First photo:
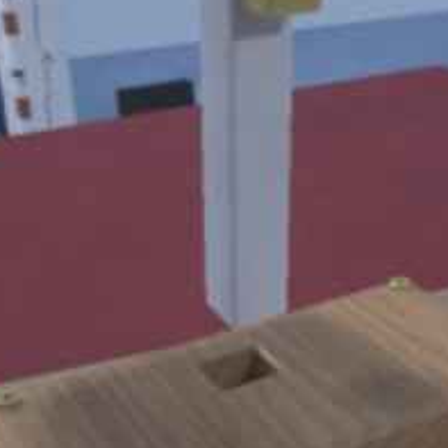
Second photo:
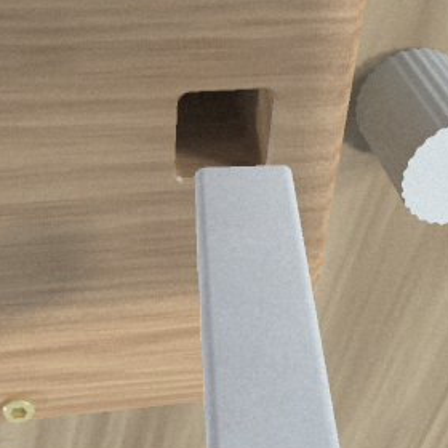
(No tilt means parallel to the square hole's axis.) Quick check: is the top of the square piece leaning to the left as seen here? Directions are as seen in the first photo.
No.
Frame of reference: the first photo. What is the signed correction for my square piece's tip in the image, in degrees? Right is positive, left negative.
4°
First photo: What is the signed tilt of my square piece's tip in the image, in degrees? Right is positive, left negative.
-4°
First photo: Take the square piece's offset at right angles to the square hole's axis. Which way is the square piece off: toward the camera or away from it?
Away from the camera, 0.9 mm.
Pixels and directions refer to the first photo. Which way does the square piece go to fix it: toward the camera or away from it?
Toward the camera, 0.9 mm.
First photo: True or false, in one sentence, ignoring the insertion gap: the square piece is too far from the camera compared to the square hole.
True, it is too far from the camera.
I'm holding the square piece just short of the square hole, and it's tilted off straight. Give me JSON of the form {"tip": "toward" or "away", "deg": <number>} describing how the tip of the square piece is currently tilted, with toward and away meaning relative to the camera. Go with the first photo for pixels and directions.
{"tip": "away", "deg": 9}
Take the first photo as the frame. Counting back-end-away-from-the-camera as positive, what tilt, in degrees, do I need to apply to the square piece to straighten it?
9 degrees
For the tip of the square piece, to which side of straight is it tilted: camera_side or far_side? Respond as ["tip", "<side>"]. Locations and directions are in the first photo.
["tip", "far_side"]
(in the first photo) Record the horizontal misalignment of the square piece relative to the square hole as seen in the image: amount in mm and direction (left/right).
2.6 mm right
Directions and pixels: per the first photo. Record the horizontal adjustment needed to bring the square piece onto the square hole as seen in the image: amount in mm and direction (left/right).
2.6 mm left
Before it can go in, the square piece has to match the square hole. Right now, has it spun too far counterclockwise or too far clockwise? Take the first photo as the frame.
counterclockwise
